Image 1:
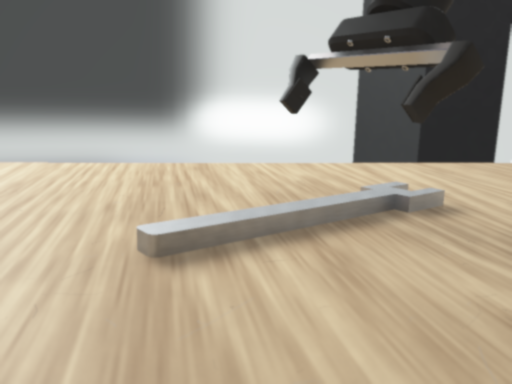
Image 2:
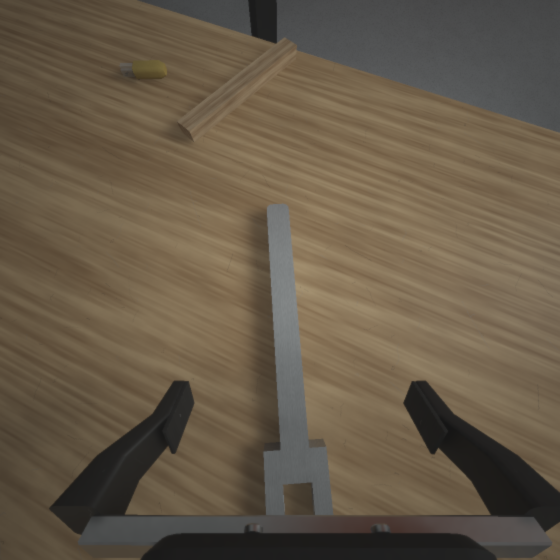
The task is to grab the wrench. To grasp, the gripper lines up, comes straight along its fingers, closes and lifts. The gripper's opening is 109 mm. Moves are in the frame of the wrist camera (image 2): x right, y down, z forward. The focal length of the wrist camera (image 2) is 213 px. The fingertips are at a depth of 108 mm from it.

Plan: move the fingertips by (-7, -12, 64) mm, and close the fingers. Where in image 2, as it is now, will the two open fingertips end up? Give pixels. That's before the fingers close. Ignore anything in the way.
(215, 336) and (350, 336)

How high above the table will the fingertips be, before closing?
15 mm

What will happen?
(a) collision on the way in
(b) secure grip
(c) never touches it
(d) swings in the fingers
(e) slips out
b

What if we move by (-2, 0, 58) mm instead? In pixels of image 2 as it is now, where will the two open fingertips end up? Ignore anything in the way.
(220, 352) and (360, 353)

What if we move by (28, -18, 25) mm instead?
(253, 341) and (427, 342)

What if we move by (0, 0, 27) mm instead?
(209, 369) and (381, 369)

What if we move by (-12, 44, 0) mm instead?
(168, 478) and (382, 478)
